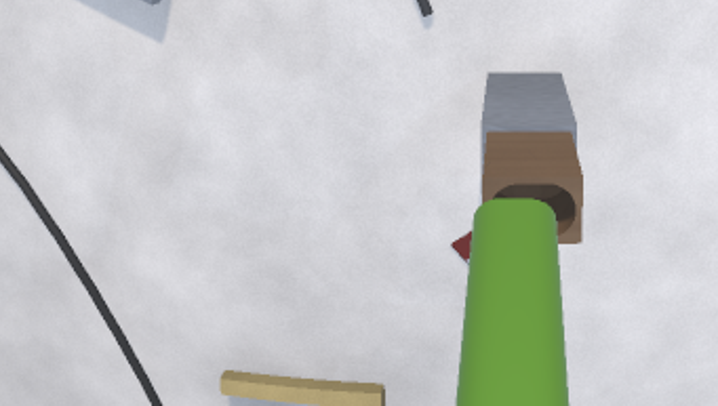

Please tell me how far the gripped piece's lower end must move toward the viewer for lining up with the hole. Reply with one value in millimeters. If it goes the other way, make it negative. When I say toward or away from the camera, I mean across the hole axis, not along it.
0

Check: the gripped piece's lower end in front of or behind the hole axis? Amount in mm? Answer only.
0 mm

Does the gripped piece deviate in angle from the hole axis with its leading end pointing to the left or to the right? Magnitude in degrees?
1.2° right

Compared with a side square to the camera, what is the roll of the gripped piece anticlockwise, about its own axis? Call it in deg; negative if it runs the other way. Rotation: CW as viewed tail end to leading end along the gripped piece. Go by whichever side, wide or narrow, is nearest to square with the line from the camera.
0.4

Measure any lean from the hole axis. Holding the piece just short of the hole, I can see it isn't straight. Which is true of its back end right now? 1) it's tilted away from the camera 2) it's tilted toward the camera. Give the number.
1

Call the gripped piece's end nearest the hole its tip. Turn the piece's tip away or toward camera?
away

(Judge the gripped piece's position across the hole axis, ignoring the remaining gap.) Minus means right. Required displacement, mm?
-4 mm
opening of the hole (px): x=532, y=211
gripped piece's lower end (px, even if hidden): x=514, y=218
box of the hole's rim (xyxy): [489, 183, 575, 238]
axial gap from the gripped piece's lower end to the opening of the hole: 4 mm
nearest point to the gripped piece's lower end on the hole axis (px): x=533, y=218
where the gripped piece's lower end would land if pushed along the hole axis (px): x=514, y=211
